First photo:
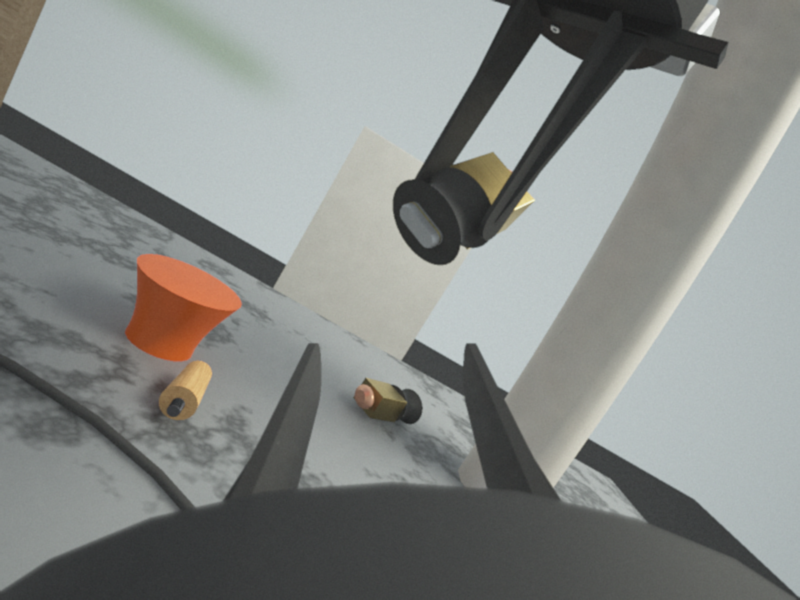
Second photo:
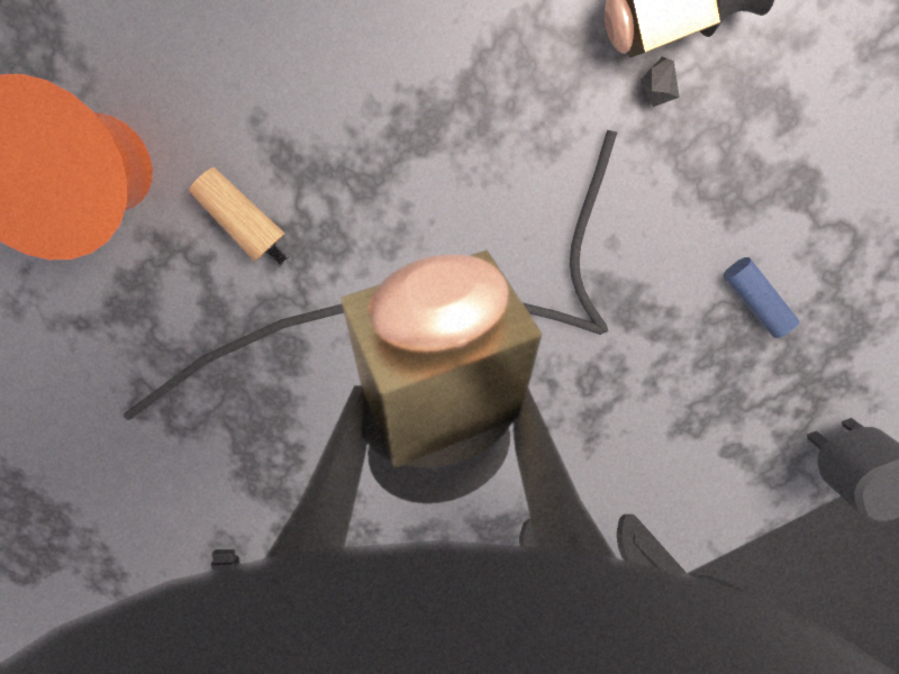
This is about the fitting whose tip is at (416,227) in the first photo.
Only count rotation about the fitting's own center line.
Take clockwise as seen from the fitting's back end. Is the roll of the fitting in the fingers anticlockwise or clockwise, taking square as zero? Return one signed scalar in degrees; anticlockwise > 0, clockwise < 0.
23

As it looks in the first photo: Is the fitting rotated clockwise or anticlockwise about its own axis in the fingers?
Clockwise

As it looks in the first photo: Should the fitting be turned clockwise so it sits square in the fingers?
No
